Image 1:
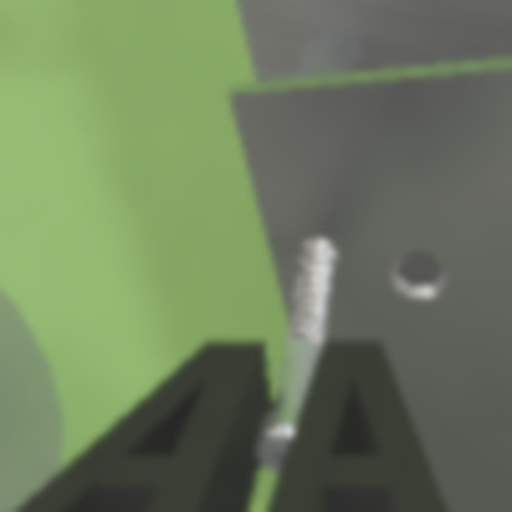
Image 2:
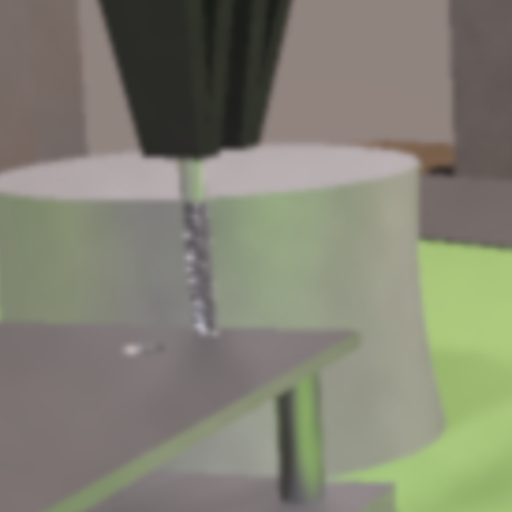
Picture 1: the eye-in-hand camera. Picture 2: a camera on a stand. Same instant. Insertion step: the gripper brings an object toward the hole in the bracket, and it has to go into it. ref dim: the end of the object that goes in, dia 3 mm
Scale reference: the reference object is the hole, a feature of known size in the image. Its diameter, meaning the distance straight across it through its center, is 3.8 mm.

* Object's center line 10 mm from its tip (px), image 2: [198, 242]
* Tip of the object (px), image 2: [205, 332]
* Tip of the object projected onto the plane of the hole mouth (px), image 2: [205, 334]
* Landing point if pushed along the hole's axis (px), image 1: [319, 250]
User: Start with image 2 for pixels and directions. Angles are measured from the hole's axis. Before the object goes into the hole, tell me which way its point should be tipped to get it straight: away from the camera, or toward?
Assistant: Toward
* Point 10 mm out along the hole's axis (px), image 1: [407, 341]
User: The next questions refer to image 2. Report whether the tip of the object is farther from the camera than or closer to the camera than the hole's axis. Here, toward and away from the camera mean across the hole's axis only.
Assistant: Farther
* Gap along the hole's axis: 0 mm
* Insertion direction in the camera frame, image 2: [0.04, 0.99, 0.17]
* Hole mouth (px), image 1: [419, 274]
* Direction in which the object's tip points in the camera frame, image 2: [0.07, 0.97, 0.21]
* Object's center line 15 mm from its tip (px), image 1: [302, 354]
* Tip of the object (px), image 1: [318, 252]
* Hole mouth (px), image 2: [144, 349]
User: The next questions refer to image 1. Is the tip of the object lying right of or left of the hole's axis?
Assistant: Left
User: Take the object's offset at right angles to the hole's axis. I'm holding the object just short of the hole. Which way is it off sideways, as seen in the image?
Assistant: Left.
